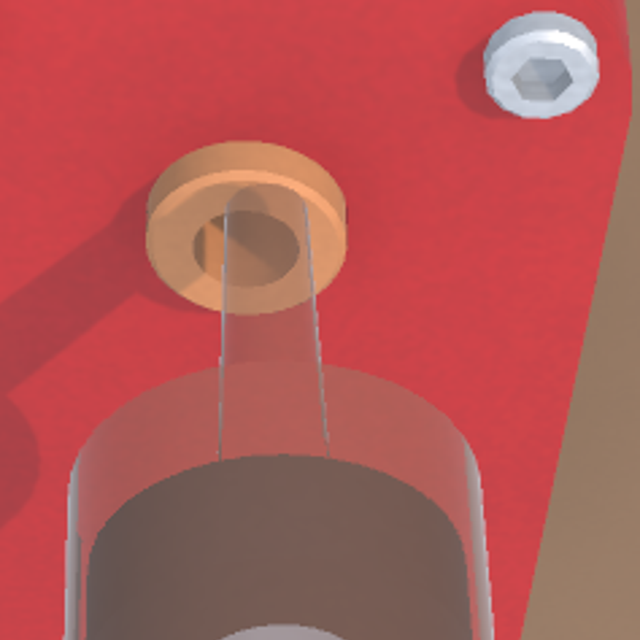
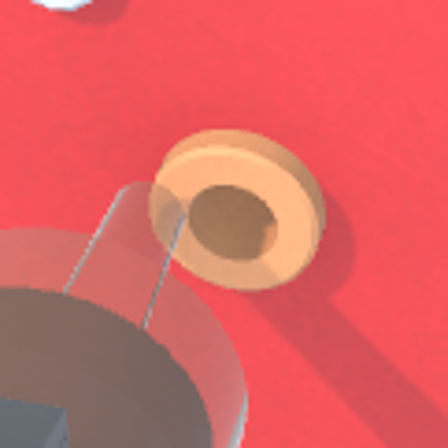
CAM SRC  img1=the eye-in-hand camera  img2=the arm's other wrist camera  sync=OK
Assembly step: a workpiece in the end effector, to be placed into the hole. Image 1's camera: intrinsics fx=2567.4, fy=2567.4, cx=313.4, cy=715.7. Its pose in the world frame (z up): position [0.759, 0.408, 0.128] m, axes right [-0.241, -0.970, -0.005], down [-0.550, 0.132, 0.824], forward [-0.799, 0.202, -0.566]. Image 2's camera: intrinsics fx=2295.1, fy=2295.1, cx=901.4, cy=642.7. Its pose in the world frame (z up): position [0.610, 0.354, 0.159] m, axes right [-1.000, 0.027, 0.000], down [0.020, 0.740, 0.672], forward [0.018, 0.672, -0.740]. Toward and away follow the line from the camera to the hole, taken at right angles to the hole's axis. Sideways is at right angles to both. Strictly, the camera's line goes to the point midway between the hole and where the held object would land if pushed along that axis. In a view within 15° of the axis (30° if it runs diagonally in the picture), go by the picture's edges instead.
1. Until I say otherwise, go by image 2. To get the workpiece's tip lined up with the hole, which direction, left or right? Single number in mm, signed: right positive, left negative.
5.2

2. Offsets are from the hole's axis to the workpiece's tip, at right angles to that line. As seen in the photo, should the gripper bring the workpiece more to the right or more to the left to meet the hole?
It should bring it more to the right.

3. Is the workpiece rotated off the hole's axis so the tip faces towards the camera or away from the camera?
Away

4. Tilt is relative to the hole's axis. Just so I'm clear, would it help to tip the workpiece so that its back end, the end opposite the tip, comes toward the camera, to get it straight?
No
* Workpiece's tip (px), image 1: (266, 213)
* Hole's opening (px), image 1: (245, 249)
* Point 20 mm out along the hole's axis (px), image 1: (238, 524)
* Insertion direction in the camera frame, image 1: [0.01, -0.82, 0.57]
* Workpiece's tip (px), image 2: (149, 211)
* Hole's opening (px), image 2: (233, 223)
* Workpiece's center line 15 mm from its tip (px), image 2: (93, 332)
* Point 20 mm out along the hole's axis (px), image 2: (163, 396)
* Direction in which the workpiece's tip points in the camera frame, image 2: [-0.02, -0.65, 0.76]
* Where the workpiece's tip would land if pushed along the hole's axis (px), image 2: (157, 193)
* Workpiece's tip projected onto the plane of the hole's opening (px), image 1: (267, 184)
